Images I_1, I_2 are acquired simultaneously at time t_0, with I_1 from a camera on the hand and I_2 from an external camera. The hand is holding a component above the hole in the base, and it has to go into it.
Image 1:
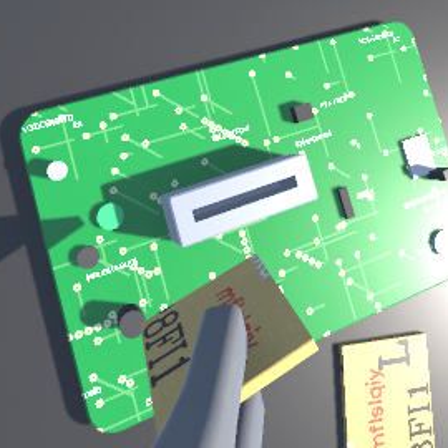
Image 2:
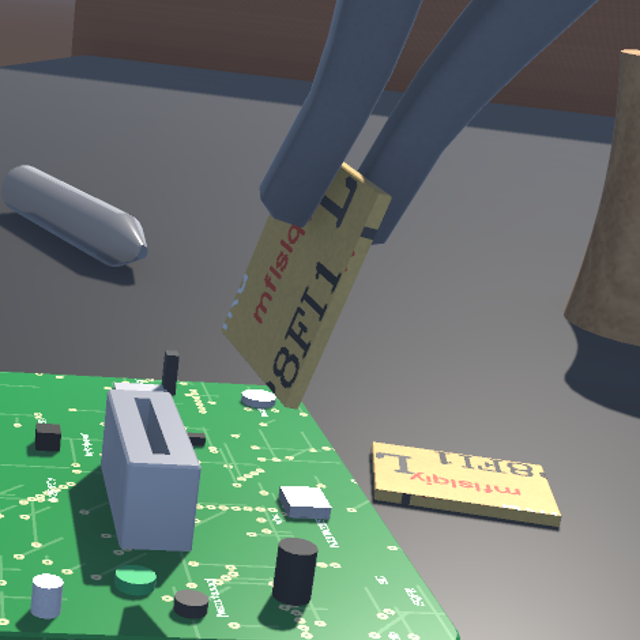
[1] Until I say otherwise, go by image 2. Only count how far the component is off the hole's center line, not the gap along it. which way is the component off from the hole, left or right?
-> right
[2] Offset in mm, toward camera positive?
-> 14.2 mm
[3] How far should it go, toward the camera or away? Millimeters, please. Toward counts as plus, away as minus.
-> -14.2 mm
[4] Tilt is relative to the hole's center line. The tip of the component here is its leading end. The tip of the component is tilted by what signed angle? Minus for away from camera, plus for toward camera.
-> -2.0°
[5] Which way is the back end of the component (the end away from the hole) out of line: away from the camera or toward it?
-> Toward it
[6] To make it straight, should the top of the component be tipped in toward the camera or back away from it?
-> It should be tipped 2.0 degrees back away from the camera.
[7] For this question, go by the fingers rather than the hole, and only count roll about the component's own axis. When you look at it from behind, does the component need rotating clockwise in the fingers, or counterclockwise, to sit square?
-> clockwise
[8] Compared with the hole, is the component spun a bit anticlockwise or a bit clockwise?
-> anticlockwise
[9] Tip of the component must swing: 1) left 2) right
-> 2
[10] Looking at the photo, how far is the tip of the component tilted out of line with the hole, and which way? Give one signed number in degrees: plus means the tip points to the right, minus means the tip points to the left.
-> -15.0°
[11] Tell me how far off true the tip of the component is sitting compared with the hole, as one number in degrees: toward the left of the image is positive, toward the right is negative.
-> 15.0°
